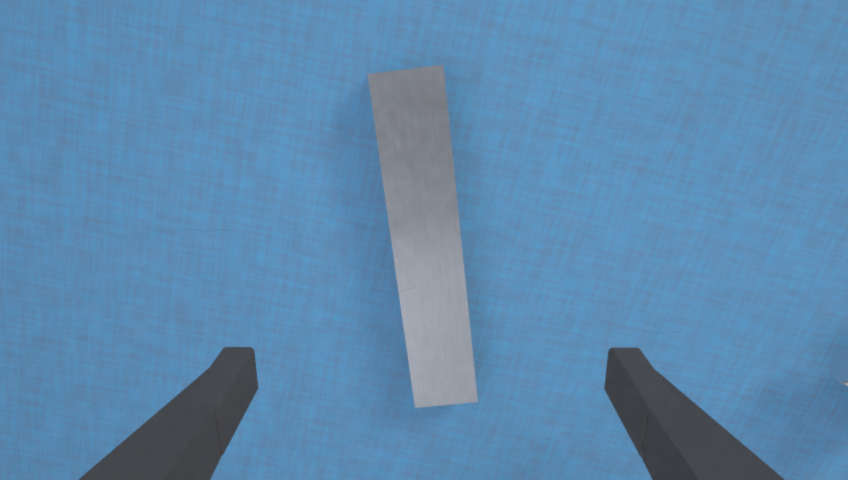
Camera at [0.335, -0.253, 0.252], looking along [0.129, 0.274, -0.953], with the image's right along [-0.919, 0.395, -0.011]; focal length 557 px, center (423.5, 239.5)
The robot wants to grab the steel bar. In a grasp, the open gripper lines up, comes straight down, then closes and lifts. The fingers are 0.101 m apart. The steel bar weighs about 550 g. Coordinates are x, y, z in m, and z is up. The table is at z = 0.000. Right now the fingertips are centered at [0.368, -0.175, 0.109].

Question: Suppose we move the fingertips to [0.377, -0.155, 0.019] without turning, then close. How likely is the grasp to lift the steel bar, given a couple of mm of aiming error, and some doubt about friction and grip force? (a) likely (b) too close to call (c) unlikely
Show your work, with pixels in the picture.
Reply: Open fingertips: [319, 307] and [540, 307]
Their height above the table: 0.019 m
Way in: clear.
Between the pads: nothing. They close 0.005 m short of it.
Answer: c
